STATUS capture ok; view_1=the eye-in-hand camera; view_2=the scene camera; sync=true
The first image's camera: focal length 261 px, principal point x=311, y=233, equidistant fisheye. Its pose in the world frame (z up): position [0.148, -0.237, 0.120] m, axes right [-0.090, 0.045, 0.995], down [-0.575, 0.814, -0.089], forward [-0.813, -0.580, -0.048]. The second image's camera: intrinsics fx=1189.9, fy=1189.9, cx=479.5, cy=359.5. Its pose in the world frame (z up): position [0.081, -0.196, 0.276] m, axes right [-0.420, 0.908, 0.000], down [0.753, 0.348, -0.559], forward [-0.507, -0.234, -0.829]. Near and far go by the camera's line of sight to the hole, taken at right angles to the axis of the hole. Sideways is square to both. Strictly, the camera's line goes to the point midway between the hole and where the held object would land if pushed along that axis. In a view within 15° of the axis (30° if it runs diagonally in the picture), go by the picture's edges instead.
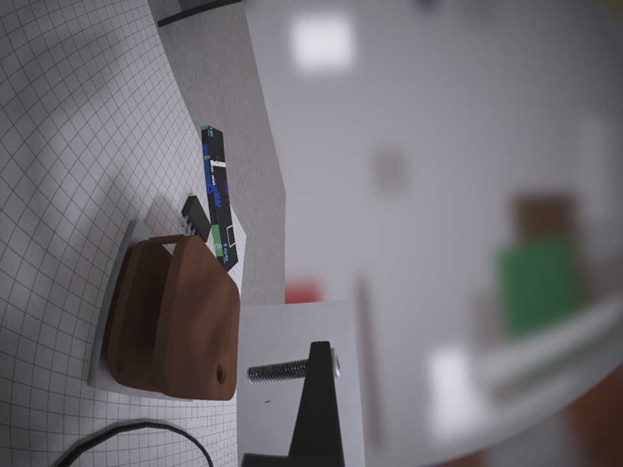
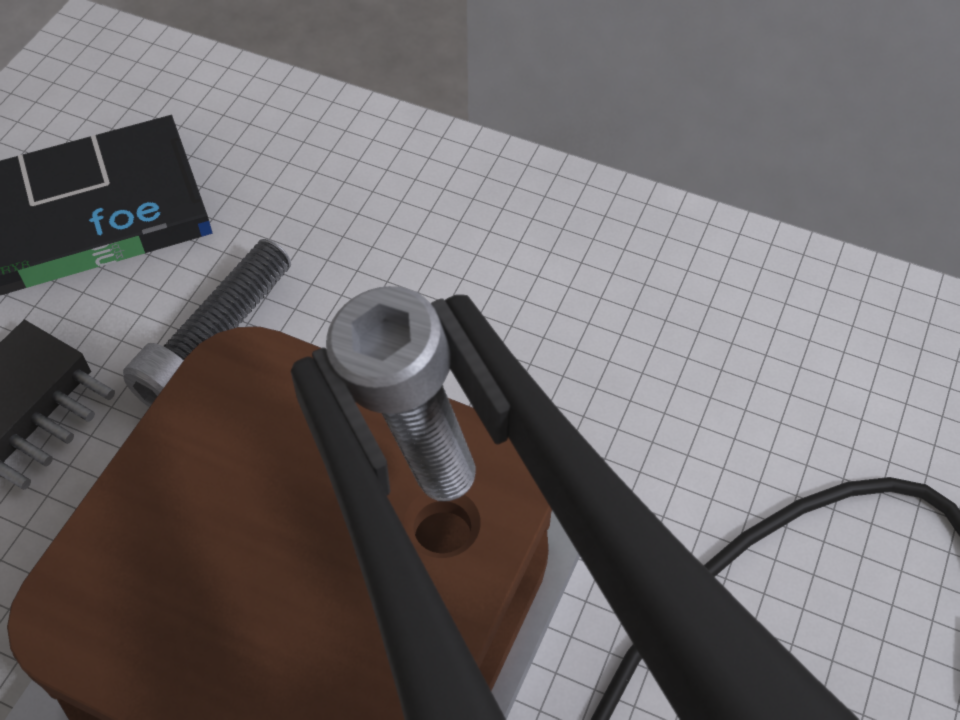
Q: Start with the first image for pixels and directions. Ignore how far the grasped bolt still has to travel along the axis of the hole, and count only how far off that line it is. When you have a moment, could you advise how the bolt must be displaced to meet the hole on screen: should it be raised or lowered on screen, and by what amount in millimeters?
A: Raised, 1 mm
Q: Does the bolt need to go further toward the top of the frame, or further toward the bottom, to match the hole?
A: Further toward the top
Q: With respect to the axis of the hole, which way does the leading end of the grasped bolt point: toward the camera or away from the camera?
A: Away
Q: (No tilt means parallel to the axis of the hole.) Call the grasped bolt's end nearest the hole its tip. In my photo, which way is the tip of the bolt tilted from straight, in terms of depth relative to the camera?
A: Away from the camera
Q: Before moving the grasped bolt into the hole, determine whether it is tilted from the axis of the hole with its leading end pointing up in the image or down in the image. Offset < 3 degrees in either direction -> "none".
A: Down
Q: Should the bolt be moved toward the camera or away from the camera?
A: toward the camera
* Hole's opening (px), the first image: x=221, y=372
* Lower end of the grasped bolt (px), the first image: x=250, y=375
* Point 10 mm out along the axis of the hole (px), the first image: x=235, y=373
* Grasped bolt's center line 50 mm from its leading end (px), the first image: x=327, y=364
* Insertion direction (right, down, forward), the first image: [-0.99, 0.09, 0.05]
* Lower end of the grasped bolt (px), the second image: x=447, y=474
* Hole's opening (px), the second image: x=442, y=522
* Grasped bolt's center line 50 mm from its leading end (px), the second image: x=389, y=351
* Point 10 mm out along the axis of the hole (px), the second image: x=440, y=500
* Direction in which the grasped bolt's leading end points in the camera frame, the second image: [0.16, 0.48, 0.86]
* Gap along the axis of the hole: 0.020 m
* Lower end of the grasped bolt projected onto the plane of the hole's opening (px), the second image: x=449, y=519
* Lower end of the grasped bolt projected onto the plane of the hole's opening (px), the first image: x=222, y=374
